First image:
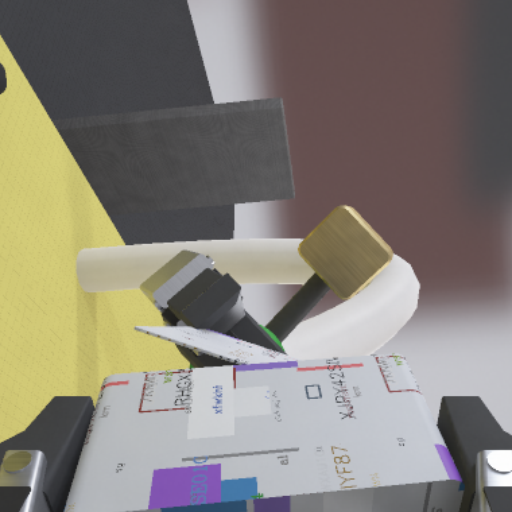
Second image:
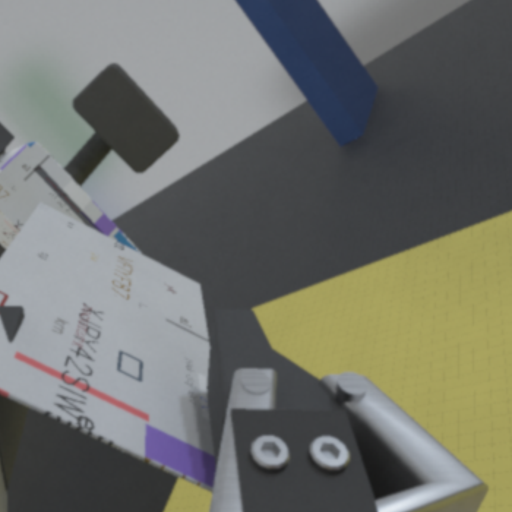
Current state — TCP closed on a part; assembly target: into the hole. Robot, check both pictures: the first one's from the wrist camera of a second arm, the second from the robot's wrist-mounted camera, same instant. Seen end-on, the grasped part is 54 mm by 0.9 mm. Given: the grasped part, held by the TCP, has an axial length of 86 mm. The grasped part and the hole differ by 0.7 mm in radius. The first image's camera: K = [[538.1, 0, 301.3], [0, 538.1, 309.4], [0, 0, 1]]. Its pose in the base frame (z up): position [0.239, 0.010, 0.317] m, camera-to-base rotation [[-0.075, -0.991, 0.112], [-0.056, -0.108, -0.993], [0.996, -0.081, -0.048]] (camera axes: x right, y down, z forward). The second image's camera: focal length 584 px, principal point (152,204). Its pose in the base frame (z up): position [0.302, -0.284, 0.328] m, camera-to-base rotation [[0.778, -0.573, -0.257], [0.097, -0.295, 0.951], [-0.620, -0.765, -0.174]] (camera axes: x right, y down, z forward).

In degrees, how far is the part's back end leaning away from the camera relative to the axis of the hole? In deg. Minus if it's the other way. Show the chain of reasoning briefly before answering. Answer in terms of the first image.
Tip at (237,362)
50 mm back along its center line: (257,353)
If it were straight, that would be at (234,268)
The difference has a component of 71.8 px away from the camera
At about 2.56 px/mm, that's 71.8 / 2.56 = 28.0 mm
Its back end leans asin(28.0 / 50) = 34° that way, so its tip points toward the camera
So: 34
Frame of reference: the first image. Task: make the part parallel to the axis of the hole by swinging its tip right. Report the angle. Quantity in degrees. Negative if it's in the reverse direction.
6
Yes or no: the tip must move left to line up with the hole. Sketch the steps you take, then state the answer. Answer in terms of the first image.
Tip at (237,362), hole at (262,382)
Gap along the axis ≈ 8.2 mm
Pushed straight in, it lands at (238,384)
Its miss has a component of 24.0 px left
Scale that way ≈ 4.32 px/mm
Offset = 24.0 / 4.32 = 5.6 mm
So: No
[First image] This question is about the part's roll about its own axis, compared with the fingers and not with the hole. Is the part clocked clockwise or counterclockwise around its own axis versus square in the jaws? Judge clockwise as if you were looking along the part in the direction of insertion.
Clockwise
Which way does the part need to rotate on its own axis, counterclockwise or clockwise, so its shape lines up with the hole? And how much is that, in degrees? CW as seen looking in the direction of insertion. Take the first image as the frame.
Clockwise, 20°
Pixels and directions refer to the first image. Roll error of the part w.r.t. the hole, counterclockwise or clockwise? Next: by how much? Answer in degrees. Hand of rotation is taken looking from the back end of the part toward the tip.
Counterclockwise, 20°
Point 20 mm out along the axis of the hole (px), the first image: (258,334)
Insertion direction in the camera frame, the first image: [0.12, 0.53, -0.84]
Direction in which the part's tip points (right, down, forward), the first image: [-0.01, -0.04, -1.00]
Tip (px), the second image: (121,244)
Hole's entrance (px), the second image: (97,232)
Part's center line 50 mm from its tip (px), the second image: (106,324)
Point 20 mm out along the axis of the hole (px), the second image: (126,232)
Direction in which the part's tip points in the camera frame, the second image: [0.01, -0.28, 0.96]
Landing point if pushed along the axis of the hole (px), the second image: (109,244)
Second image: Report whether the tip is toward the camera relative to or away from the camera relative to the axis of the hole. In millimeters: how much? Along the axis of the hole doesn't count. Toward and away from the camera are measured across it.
Away, 4.1 mm
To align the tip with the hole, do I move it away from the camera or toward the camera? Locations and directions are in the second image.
Toward
